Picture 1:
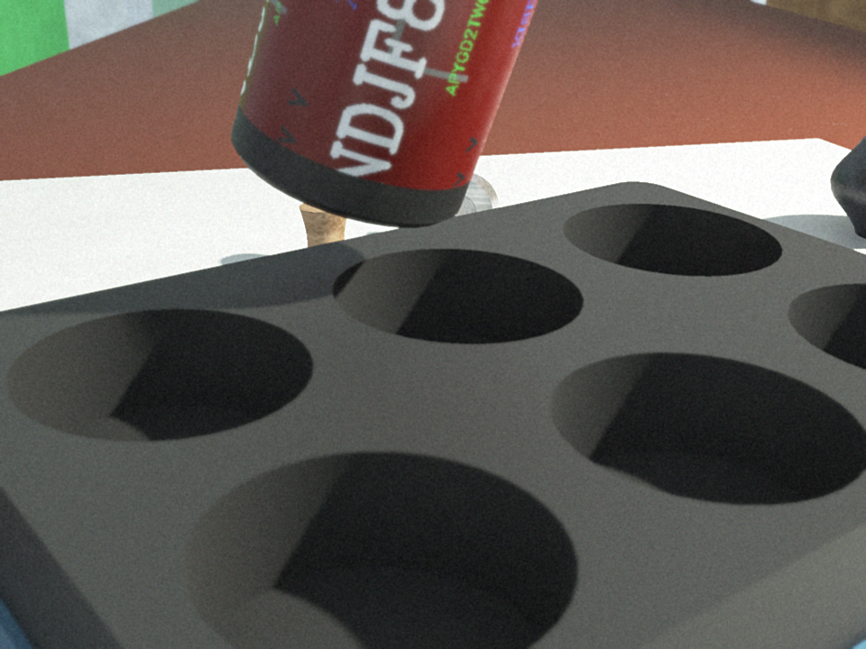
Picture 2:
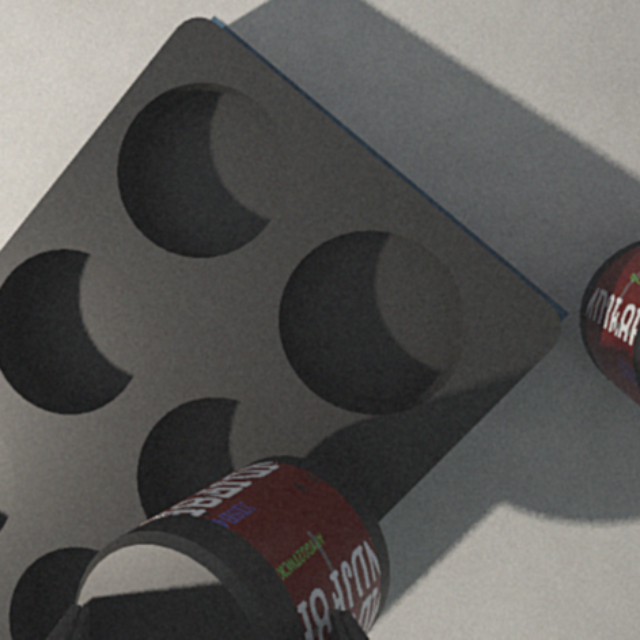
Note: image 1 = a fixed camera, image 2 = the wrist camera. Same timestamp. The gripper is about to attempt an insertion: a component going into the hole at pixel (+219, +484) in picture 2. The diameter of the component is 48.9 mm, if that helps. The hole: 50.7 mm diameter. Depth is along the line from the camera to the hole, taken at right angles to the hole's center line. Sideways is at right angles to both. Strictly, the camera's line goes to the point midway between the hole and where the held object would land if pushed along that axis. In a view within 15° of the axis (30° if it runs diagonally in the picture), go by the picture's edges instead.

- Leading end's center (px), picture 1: [345, 175]
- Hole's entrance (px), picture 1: [458, 291]
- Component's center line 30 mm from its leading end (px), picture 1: [389, 36]
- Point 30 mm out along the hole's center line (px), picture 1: [465, 146]
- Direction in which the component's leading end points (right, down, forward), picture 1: [-0.32, 0.84, 0.43]
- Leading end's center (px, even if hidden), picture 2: [299, 548]
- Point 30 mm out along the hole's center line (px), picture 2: [192, 522]
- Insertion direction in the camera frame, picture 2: [0.27, -0.02, 0.96]
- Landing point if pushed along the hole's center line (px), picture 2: [309, 521]
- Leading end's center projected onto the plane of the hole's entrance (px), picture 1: [344, 264]
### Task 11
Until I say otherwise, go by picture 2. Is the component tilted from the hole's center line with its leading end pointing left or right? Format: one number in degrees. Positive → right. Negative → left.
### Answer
15
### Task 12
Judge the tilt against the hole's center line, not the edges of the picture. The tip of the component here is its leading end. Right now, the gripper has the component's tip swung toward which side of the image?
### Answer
Right
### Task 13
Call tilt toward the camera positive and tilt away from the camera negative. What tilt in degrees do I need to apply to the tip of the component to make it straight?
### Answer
-8°
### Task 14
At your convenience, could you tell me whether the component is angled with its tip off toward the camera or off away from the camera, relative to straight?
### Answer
Toward
